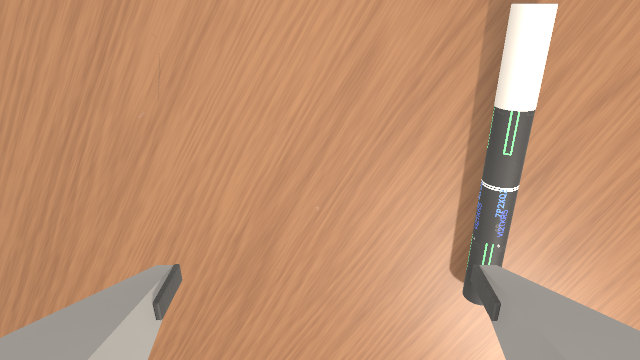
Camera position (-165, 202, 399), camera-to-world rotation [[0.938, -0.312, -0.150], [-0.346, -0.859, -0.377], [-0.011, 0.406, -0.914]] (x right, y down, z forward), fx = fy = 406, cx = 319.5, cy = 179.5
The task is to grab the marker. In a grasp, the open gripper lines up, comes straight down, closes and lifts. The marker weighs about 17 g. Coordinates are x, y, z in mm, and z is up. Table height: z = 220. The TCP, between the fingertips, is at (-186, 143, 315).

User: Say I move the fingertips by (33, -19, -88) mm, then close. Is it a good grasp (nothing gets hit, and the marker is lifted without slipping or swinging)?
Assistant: No

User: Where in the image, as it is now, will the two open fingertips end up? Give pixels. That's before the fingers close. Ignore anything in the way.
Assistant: (328, 166) and (488, 165)

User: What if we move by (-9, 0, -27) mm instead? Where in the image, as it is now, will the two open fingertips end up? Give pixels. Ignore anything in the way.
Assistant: (184, 227) and (415, 227)

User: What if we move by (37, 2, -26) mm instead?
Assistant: (315, 177) and (564, 176)

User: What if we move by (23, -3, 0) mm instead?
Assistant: (267, 254) and (565, 254)

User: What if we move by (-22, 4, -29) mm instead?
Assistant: (143, 225) and (369, 224)

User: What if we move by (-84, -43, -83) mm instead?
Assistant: (127, 283) and (270, 283)

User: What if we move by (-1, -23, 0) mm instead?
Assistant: (216, 337) and (483, 337)

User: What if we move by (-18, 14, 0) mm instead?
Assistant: (92, 249) and (388, 249)
